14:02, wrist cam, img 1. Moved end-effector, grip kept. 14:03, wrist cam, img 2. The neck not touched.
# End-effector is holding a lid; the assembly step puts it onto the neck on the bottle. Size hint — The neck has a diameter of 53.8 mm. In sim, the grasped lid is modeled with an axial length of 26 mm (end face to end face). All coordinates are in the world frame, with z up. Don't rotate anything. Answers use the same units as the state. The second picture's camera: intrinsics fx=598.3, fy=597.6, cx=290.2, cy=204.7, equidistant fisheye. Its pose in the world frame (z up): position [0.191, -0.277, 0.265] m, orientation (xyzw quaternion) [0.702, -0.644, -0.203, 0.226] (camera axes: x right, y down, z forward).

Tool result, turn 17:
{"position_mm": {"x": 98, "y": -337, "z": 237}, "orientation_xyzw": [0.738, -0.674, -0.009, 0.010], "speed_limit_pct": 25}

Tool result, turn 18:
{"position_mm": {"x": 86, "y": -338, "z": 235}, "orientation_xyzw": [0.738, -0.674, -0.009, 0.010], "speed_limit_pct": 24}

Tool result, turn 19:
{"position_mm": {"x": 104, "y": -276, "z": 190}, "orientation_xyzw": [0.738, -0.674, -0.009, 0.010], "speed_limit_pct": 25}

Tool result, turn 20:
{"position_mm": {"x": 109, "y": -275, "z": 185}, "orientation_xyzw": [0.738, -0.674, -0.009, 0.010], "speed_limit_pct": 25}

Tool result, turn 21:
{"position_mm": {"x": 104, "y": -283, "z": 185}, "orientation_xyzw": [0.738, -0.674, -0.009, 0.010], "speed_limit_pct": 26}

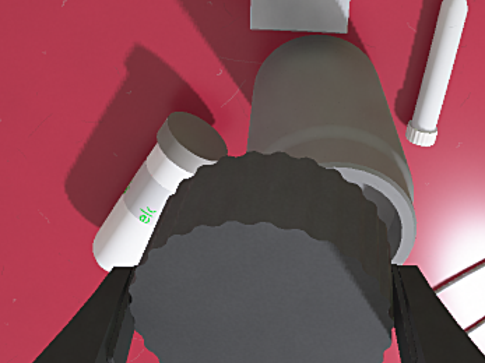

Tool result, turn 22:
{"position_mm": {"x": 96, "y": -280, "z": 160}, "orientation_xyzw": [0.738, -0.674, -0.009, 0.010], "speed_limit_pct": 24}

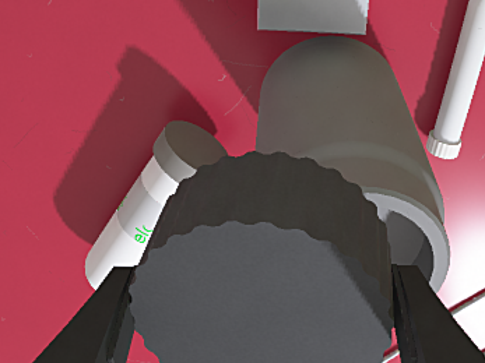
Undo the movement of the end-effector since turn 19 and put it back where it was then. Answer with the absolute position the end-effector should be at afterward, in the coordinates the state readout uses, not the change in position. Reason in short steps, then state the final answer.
Now at {"x": 96, "y": -280, "z": 160}
Move by {"x": 8, "y": 4, "z": 30}
x: 96 + 8 = 104
y: -280 + 4 = -276
z: 160 + 30 = 190
Answer: {"x": 104, "y": -276, "z": 190}

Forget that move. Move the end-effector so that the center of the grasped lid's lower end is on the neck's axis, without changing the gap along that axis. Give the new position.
{"x": 86, "y": -303, "z": 160}

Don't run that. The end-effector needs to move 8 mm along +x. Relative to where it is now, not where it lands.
{"x": 8, "y": 0, "z": 0}
